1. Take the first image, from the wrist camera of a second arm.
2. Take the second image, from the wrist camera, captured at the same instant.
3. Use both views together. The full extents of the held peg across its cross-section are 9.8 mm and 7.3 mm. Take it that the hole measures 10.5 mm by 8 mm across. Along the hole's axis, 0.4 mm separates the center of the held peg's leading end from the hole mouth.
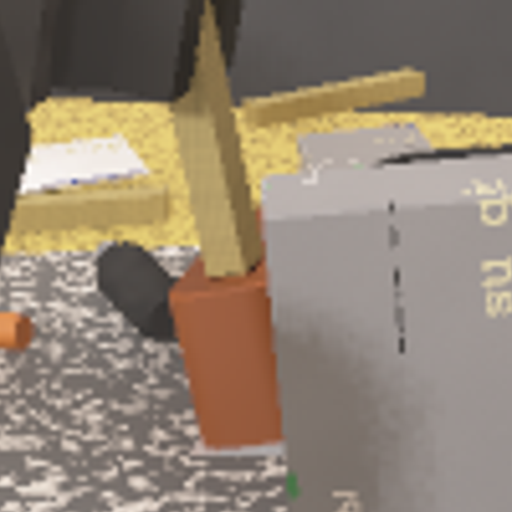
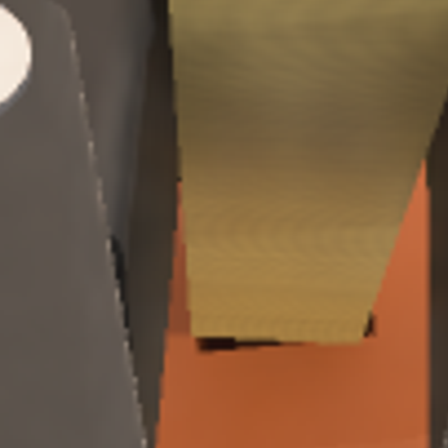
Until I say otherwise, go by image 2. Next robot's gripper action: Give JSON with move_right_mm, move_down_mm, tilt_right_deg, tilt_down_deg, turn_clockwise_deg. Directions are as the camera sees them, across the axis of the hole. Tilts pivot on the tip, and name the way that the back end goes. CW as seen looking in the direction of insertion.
{"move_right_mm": 0.1, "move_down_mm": -0.2, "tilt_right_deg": -2, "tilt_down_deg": 1, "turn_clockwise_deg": -9}
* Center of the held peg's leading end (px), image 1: (236, 265)
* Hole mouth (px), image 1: (237, 267)
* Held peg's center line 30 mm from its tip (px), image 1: (200, 103)
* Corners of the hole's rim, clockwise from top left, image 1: (222, 261), (264, 255), (252, 273), (208, 279)
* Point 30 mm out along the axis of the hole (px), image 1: (201, 104)
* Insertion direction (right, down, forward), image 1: [0.18, 0.96, 0.22]
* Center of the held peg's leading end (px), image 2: (278, 278)
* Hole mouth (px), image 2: (279, 277)
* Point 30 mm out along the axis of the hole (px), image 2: (276, 149)
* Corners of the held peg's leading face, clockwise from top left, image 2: (198, 213), (363, 222), (359, 344), (191, 335)
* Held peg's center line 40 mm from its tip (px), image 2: (303, 76)
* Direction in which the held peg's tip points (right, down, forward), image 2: [0.00, 0.29, 0.96]
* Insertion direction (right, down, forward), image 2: [0.04, 0.28, 0.96]
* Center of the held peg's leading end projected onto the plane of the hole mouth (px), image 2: (278, 279)
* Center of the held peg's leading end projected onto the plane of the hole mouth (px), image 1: (236, 267)
